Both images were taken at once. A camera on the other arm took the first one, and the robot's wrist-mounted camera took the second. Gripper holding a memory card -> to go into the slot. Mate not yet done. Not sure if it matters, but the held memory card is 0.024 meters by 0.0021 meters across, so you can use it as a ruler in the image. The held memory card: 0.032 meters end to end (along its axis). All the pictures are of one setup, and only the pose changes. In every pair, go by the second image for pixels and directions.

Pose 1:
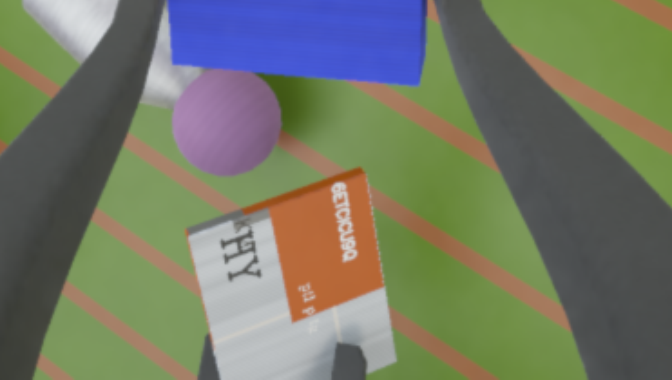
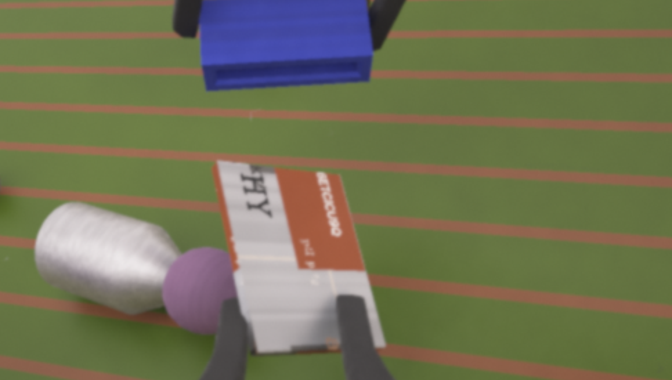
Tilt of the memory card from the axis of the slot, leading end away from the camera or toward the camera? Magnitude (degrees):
Toward, 1°

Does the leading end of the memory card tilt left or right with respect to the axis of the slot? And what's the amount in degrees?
Left, 8°
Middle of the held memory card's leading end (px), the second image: [278, 170]
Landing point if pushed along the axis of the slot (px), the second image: [270, 70]
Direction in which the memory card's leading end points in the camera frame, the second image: [-0.23, -0.92, 0.32]
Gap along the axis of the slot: 20 mm

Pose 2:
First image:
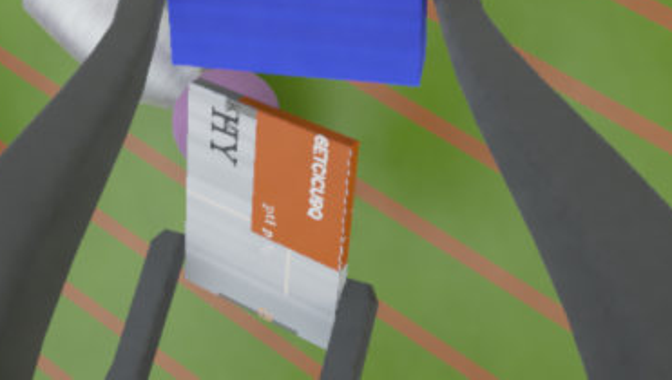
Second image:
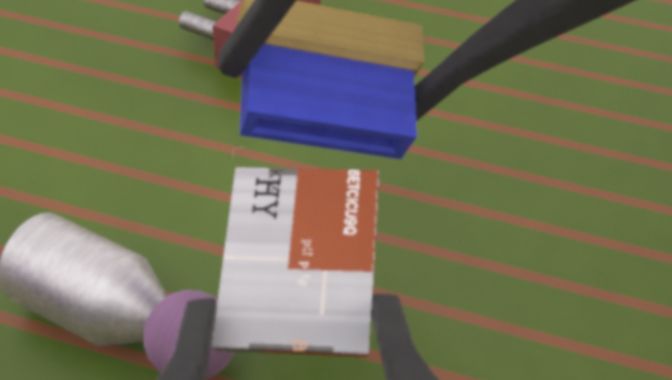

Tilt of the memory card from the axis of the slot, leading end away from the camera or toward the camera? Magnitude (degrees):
Away, 1°

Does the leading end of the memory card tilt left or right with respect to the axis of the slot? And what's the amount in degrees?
Right, 4°
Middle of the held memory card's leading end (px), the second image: [307, 171]
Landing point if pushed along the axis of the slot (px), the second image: [307, 133]
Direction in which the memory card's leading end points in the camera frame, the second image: [0.07, -0.92, 0.38]
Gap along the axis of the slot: 8 mm

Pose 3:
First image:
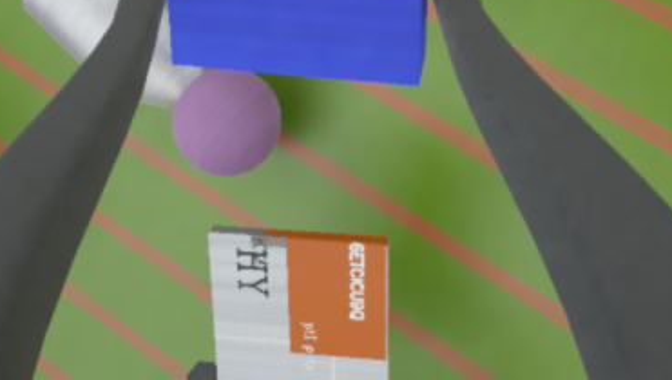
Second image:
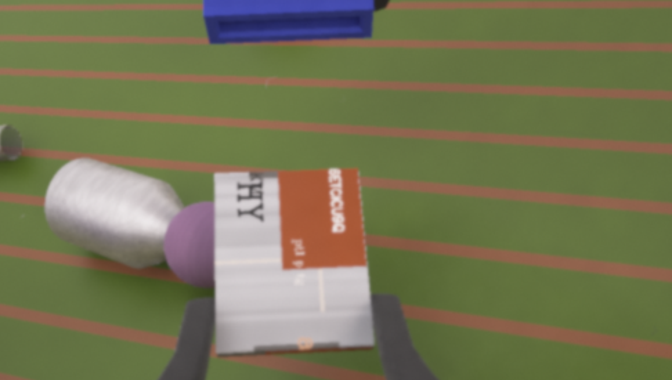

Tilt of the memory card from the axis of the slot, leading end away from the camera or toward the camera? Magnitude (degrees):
Away, 3°

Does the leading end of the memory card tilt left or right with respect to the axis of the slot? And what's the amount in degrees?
Left, 1°
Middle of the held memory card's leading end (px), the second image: [286, 173]
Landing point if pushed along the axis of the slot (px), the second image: [283, 37]
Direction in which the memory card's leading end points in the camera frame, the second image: [-0.06, -0.91, 0.41]
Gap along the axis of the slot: 28 mm

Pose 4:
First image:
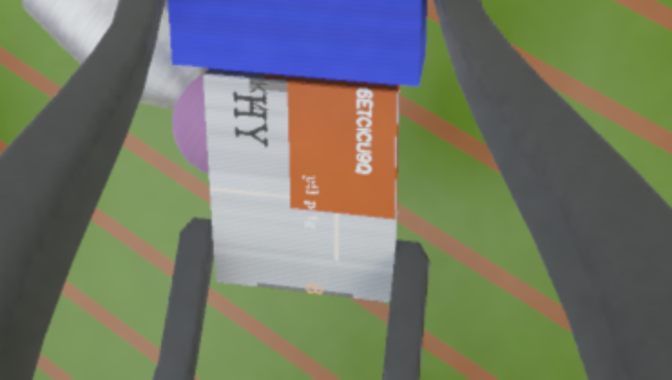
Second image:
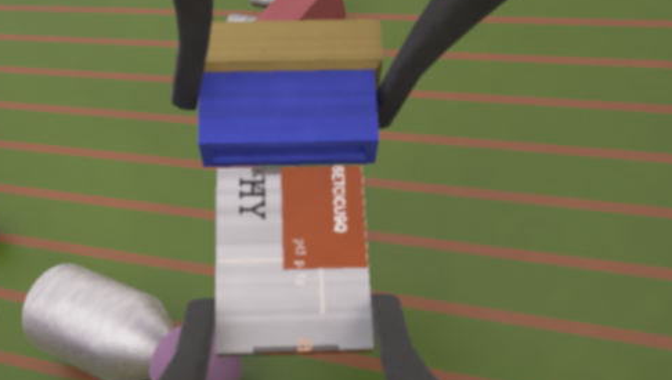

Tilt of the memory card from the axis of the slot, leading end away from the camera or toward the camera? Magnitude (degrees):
0°

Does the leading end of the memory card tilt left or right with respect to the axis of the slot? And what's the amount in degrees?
0°
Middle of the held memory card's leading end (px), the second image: [289, 169]
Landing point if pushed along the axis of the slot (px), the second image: [289, 154]
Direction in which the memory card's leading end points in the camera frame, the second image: [-0.04, -0.93, 0.35]
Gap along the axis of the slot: 3 mm
